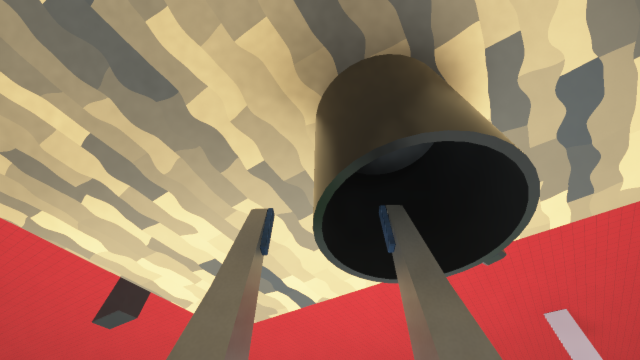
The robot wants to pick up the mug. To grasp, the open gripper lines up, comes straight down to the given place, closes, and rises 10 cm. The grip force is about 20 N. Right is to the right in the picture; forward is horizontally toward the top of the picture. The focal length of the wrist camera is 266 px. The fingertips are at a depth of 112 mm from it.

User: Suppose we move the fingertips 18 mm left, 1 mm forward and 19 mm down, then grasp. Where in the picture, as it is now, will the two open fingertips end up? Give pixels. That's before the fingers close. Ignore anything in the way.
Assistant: (241, 180) and (334, 178)

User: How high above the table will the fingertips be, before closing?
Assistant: 55 mm

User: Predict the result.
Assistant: It's held firmly, and lifts cleanly.

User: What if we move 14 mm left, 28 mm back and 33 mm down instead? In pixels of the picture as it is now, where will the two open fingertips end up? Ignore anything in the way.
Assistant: (262, 204) and (337, 202)

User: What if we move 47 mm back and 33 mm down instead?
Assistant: (289, 226) and (359, 224)
